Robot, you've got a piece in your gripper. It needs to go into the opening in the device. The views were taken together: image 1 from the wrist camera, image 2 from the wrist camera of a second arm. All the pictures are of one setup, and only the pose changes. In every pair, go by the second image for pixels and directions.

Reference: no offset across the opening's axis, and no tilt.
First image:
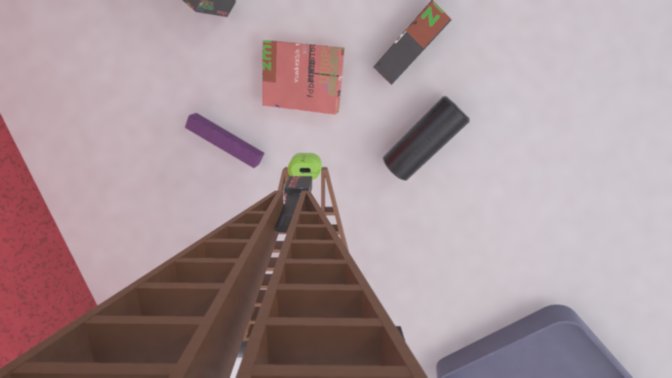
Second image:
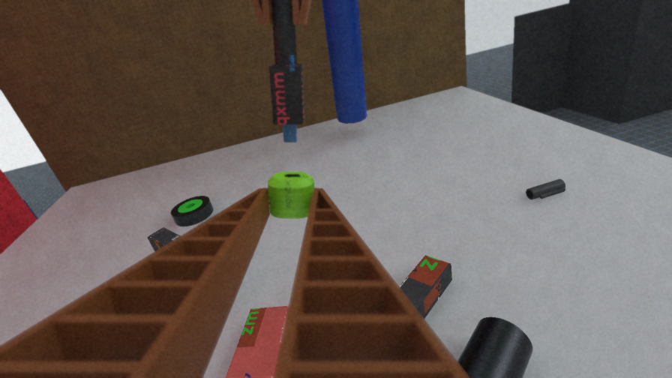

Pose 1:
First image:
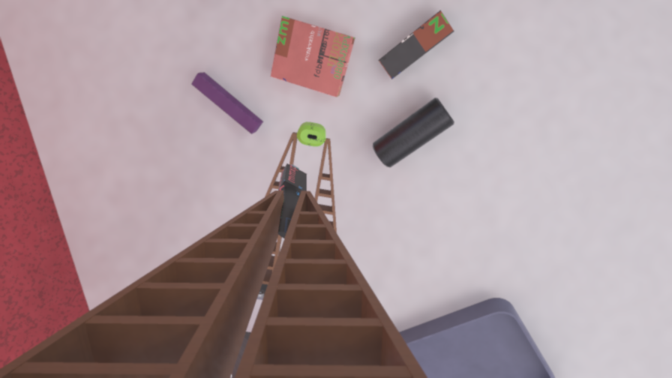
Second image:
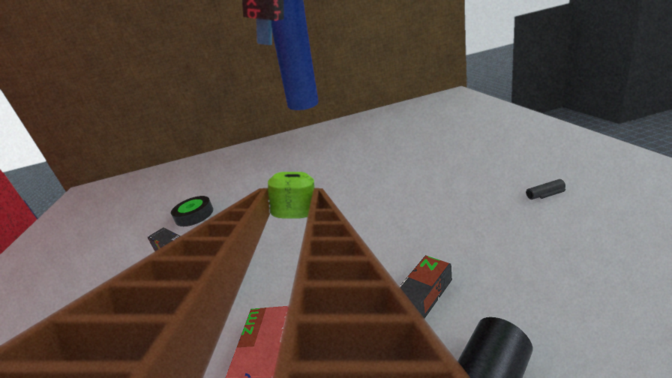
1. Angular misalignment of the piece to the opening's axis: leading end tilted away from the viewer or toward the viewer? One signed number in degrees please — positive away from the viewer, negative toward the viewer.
+6.0

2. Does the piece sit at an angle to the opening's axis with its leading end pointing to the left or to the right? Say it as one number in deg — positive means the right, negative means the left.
-2.9

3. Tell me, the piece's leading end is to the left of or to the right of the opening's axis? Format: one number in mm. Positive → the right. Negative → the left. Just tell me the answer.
-6.7
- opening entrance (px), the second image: (292, 175)

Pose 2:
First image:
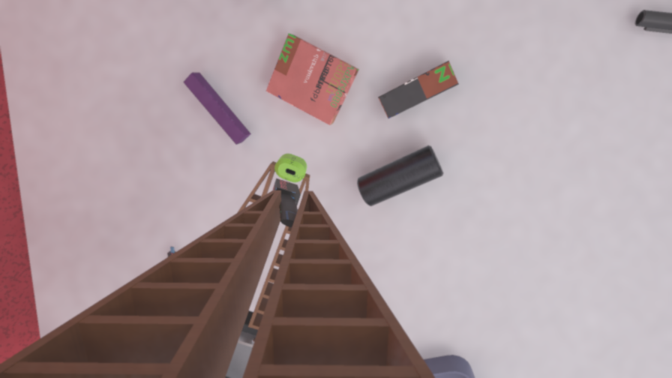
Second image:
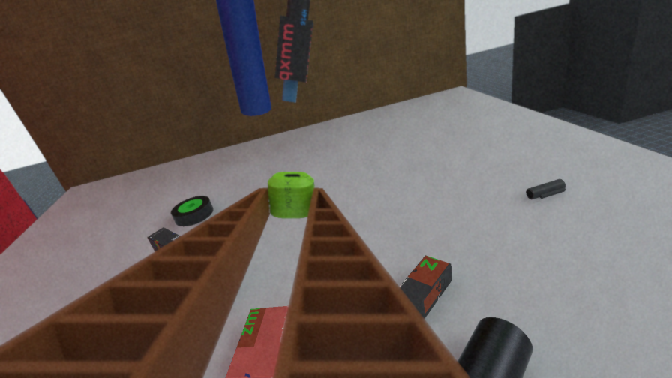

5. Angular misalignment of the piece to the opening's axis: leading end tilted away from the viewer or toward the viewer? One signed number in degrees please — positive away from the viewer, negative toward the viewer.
-6.9

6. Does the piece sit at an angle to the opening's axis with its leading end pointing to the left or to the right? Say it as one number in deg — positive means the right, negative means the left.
-9.0

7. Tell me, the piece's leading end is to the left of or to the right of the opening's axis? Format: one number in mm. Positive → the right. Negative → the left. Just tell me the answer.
+0.3
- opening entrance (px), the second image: (292, 175)
